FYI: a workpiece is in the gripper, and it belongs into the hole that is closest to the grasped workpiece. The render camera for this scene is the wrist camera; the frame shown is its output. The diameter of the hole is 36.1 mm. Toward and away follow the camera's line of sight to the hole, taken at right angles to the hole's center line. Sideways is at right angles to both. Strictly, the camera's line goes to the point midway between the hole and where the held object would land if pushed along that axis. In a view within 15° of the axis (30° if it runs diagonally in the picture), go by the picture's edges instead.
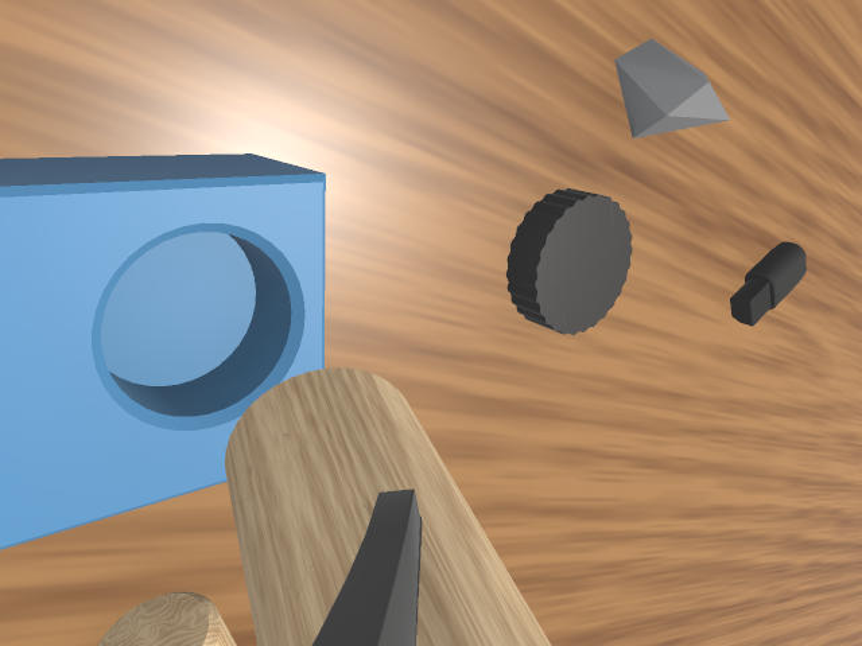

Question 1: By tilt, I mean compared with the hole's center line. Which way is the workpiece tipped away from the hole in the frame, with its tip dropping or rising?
rising
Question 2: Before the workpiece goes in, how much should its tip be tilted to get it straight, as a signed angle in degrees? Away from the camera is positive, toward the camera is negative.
-5.5°
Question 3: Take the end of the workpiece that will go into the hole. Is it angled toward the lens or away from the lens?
Away from the lens
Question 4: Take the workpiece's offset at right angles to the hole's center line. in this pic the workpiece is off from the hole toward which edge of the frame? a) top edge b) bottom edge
b
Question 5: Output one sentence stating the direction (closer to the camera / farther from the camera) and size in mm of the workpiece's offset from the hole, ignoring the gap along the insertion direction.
The workpiece is 14 mm farther from the camera.
